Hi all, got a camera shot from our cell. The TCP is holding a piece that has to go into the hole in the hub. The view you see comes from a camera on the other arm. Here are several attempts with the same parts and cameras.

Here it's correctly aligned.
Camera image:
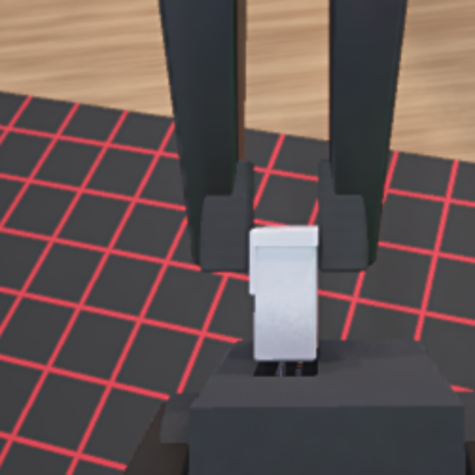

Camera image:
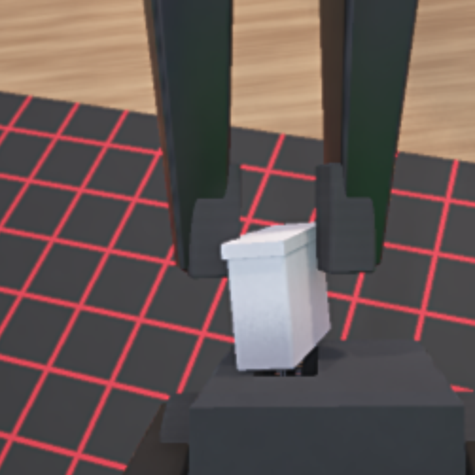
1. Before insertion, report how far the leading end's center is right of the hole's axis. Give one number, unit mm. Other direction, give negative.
-0.2

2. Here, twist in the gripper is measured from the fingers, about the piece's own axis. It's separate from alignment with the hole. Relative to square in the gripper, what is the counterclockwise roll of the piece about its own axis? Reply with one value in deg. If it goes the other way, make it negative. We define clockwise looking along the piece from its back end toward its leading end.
-28

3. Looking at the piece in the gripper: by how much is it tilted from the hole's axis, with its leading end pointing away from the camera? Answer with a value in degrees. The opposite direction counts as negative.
3

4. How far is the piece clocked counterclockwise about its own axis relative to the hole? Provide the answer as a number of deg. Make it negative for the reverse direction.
-13

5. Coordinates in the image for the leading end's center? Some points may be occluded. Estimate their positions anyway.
x=287, y=348

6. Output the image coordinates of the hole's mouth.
x=289, y=359

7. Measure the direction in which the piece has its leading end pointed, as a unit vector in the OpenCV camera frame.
[0.09, 1.00, -0.03]

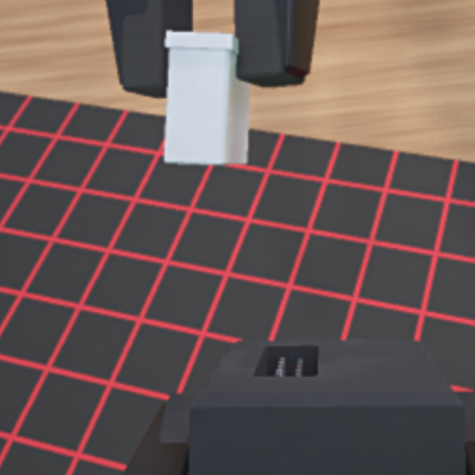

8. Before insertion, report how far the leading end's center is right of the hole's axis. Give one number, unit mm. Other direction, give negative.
-12.2

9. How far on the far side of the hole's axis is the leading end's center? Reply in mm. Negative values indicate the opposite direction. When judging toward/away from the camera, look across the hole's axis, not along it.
-3.0

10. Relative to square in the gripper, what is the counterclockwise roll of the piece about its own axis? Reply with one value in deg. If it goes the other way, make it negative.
20

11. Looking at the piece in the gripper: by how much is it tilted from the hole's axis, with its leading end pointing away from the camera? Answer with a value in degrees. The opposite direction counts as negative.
3

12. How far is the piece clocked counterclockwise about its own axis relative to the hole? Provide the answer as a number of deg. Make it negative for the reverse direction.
-2

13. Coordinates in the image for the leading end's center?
x=209, y=163

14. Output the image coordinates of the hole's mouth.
x=289, y=359

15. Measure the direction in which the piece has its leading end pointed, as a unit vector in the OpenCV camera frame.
[-0.04, 1.00, -0.04]

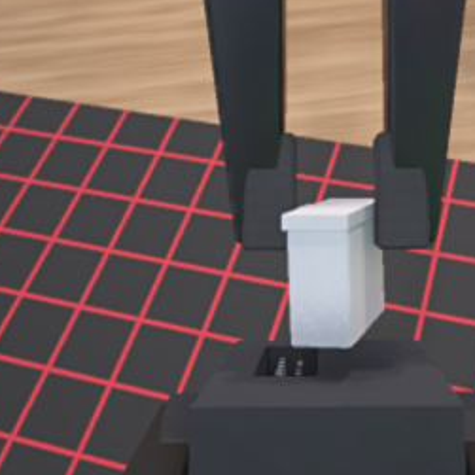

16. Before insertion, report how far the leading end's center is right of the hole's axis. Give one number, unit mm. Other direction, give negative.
7.9

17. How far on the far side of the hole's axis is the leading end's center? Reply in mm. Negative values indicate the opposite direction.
-5.2

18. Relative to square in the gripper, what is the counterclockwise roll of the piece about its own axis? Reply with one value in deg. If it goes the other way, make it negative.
-15

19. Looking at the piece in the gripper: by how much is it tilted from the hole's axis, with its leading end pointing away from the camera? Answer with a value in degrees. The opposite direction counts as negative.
5

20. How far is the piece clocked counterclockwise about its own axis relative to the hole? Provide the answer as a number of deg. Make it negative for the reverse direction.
-15

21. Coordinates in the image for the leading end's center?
x=341, y=327

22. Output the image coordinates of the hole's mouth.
x=289, y=359

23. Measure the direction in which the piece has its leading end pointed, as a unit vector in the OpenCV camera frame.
[0.04, 1.00, -0.01]
